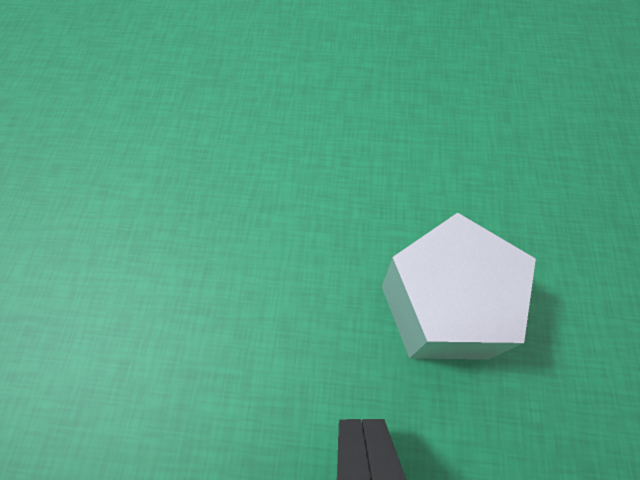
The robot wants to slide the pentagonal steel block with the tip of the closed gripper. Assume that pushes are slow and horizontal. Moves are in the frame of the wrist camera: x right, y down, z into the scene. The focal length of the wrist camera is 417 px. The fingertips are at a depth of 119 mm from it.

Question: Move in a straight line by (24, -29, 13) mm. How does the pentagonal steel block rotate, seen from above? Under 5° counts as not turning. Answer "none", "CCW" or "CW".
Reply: none

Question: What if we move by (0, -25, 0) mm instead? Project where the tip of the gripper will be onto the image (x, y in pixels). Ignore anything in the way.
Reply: (361, 346)

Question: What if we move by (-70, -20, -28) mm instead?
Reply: (51, 404)

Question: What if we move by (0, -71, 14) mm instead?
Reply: (357, 192)

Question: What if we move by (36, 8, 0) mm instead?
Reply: (487, 463)
